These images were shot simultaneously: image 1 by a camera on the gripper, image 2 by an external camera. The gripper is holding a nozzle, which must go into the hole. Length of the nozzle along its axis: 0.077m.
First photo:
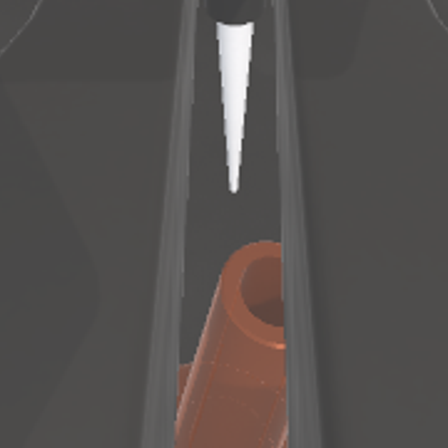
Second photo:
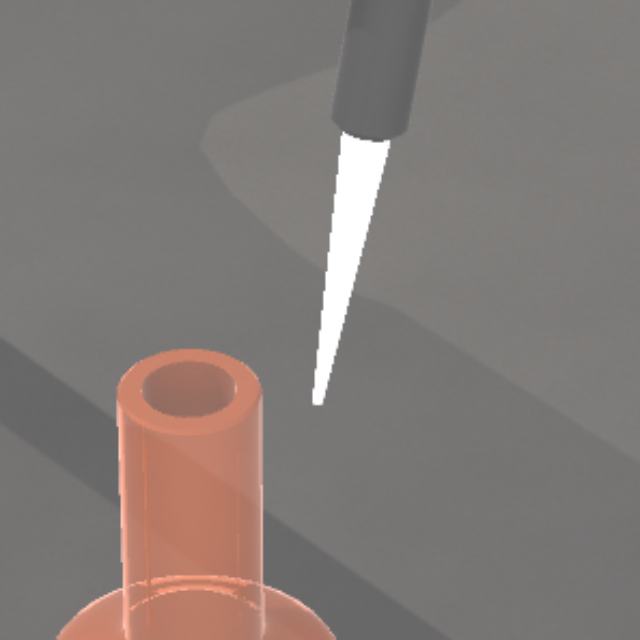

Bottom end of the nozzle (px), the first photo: [233, 188]
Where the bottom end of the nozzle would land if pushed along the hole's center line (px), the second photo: [317, 419]
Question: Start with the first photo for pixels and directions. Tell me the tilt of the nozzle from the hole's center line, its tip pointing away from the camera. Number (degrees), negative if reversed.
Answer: 4
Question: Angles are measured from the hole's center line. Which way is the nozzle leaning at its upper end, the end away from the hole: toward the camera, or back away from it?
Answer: Toward the camera
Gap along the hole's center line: 0.23 cm
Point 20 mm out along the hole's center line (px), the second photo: [185, 238]
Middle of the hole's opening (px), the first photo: [276, 290]
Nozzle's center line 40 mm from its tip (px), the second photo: [379, 65]
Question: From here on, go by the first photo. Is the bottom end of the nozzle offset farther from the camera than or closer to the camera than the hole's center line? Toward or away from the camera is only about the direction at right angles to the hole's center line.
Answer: Farther
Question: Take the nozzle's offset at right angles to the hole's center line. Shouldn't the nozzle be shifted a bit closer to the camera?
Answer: Yes
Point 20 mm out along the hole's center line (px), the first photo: [313, 183]
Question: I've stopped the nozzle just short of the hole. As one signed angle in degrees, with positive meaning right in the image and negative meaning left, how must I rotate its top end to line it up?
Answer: 12°
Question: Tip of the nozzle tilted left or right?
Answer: Right
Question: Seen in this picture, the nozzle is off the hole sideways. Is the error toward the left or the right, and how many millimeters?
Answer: Toward the left, 10.2 mm
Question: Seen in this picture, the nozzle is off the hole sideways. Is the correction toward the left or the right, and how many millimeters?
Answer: Toward the right, 10.2 mm
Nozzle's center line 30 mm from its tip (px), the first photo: [235, 26]
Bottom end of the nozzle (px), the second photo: [317, 402]
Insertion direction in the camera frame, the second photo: [0.06, 0.80, 0.59]
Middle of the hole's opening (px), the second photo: [189, 389]
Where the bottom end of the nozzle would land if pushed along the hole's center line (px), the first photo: [230, 200]
